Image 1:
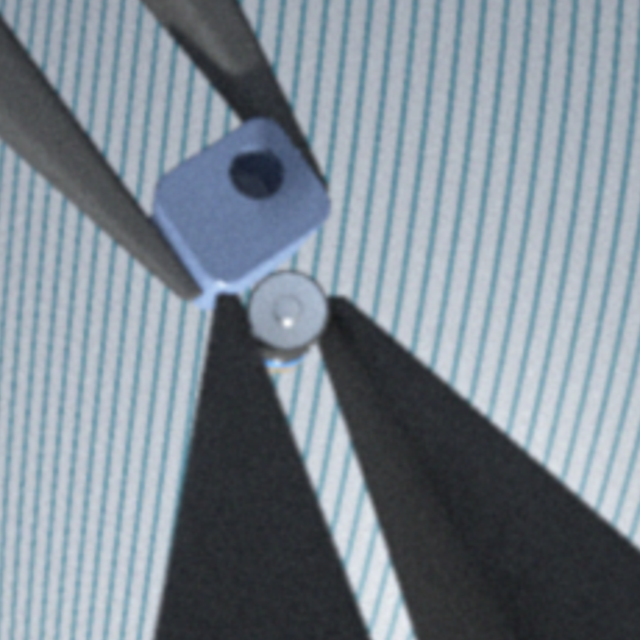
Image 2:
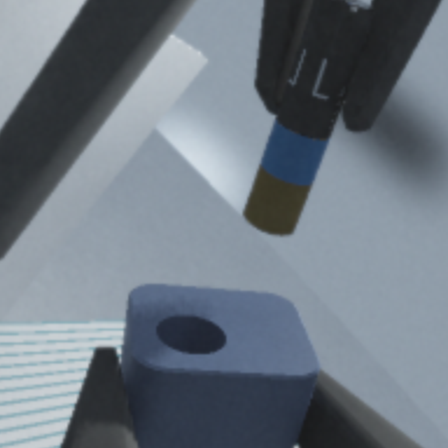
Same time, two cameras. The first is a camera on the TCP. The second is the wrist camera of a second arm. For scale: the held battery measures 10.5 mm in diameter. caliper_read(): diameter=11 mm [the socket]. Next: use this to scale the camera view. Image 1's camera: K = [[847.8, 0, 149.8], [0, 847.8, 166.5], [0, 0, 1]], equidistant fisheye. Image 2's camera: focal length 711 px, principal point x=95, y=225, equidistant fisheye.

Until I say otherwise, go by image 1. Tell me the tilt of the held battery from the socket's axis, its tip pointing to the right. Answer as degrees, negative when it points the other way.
9
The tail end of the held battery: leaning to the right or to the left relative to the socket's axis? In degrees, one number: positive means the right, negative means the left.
-9
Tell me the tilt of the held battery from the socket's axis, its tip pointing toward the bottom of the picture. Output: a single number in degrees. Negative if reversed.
0
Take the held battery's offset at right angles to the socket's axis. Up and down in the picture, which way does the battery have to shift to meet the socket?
Up
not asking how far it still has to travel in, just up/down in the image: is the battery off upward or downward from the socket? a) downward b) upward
a
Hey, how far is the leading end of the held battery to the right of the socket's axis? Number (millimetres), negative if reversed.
2.1
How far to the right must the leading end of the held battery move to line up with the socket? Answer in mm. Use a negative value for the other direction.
-2.1
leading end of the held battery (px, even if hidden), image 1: x=280, y=342
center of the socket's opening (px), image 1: x=256, y=172
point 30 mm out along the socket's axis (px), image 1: x=284, y=119
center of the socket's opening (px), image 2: x=191, y=334
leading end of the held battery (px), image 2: x=268, y=222
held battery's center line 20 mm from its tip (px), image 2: x=303, y=126
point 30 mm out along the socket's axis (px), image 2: x=223, y=146
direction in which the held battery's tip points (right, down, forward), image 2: [-0.21, 0.84, 0.49]
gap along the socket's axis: 7.3 mm
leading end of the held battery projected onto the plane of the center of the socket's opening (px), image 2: x=261, y=257
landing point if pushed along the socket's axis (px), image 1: x=273, y=345
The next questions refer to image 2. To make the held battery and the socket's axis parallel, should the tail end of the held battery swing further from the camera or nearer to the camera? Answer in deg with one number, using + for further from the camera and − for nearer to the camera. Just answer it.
3
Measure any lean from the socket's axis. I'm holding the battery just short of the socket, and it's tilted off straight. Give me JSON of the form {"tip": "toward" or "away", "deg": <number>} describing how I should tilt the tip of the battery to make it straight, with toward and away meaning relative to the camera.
{"tip": "toward", "deg": 3}
